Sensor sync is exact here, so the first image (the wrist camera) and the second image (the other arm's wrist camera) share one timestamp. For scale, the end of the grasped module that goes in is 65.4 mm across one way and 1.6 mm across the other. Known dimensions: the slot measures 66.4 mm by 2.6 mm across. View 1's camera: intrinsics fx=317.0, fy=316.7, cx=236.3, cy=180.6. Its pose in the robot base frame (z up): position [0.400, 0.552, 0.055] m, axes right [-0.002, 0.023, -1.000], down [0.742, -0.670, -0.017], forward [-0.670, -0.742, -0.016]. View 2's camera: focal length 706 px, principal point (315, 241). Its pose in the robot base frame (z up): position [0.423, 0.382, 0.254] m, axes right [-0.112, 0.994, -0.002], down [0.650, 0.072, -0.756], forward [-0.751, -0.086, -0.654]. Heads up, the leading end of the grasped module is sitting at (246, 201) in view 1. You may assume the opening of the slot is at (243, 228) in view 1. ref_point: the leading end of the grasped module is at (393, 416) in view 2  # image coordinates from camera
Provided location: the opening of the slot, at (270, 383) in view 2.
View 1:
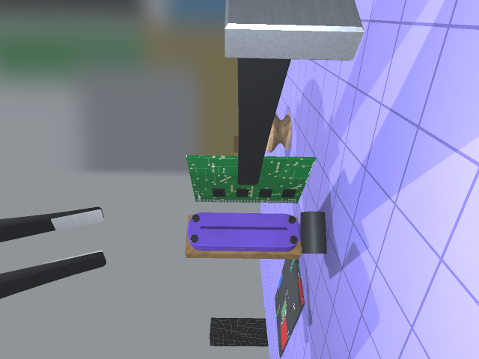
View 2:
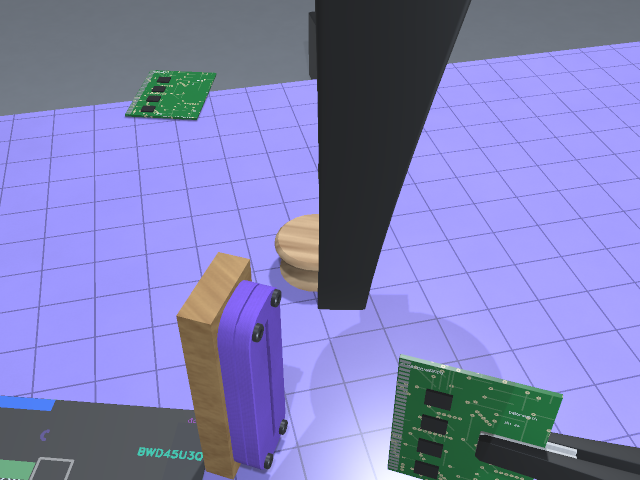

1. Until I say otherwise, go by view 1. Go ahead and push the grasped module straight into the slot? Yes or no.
Yes. It's lined up and straight, so slide it straight in.
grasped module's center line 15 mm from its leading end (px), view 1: (247, 190)
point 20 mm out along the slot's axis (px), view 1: (245, 217)
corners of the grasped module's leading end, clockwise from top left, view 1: (197, 199), (295, 201), (295, 203), (197, 202)
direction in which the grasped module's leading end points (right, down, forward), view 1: [-0.02, 0.50, 0.87]
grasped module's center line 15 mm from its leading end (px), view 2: (435, 427)
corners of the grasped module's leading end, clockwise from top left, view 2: (400, 356), (388, 464), (387, 467), (398, 359)
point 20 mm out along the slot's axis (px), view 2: (322, 397)
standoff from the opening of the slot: 46.0 mm
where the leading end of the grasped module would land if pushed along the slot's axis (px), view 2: (270, 383)
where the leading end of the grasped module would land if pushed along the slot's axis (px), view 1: (243, 228)
